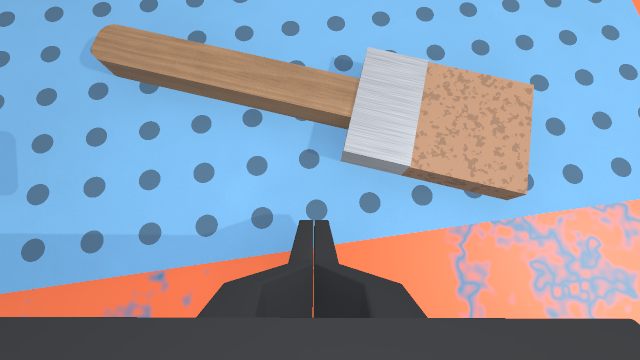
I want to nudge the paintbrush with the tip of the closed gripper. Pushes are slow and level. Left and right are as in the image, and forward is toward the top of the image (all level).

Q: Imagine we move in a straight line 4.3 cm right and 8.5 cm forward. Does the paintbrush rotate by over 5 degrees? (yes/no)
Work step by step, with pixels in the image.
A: The push goes from [313, 246] to [410, 51].
In the image, it goes mostly up.
The center of mass is at [351, 104].
The push's line passes right of the center of mass.
Pushing up, right of the center of mass, turns it counterclockwise.
Answer: yes

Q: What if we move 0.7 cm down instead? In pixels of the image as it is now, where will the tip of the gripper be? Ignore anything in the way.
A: [313, 246]

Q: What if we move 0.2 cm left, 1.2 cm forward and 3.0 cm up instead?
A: [305, 199]

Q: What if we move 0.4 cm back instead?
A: [313, 258]
